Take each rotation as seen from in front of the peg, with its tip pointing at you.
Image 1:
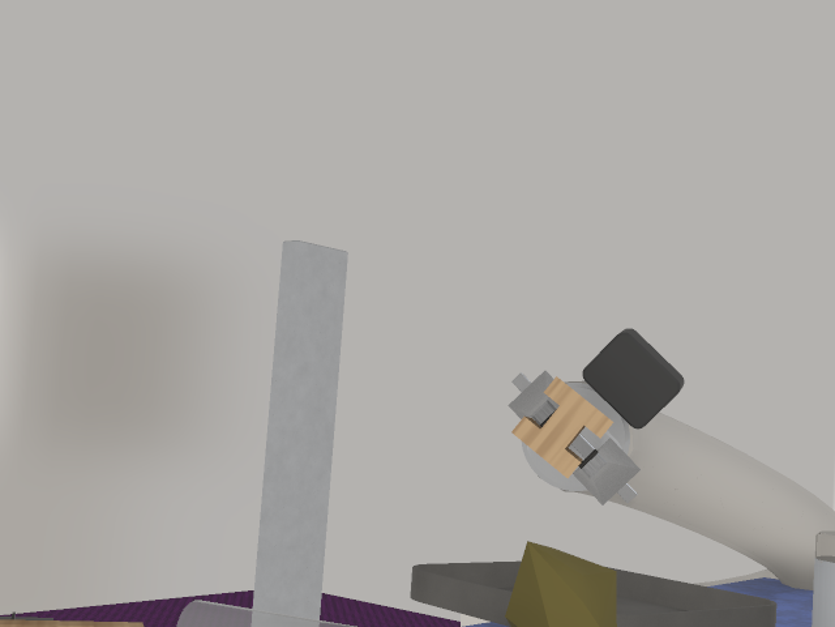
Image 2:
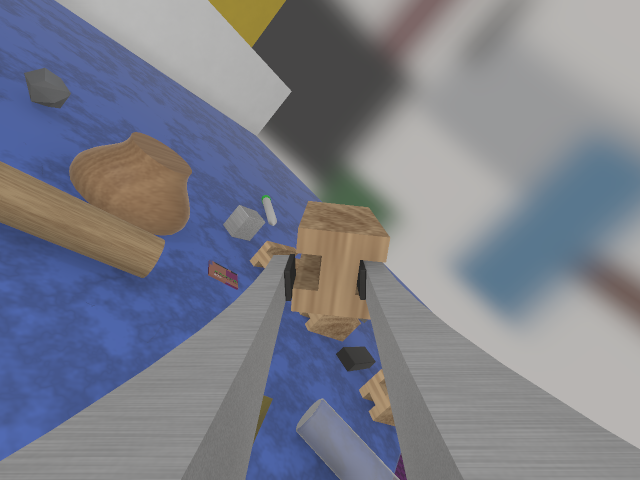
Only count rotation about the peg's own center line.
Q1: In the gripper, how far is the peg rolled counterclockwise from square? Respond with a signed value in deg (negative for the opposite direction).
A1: 7
